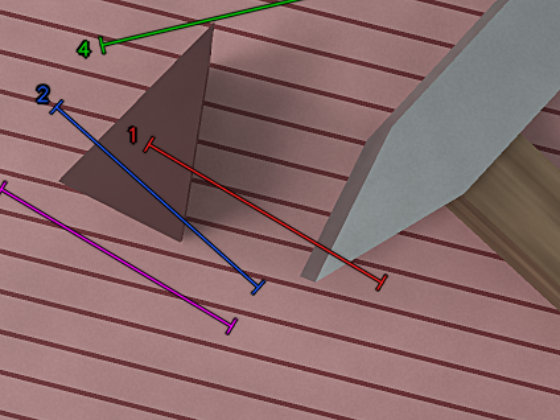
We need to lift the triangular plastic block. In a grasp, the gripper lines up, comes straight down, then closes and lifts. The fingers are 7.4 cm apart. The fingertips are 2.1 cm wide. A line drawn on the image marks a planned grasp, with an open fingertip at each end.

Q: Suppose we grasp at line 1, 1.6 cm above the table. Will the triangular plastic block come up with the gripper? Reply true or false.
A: false
